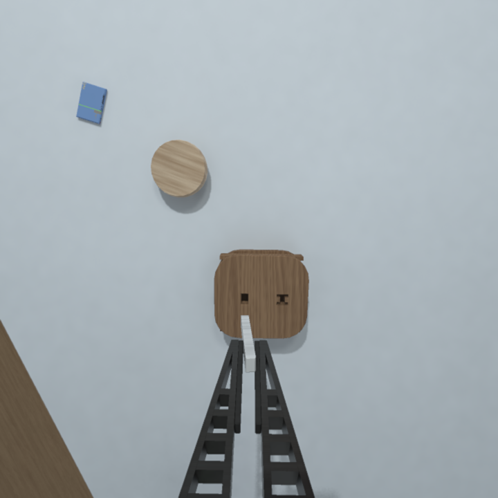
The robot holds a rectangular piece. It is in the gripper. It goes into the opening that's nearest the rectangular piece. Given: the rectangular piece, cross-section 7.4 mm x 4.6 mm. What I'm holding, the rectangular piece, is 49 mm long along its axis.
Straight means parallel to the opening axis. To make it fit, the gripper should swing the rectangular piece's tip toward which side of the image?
Right
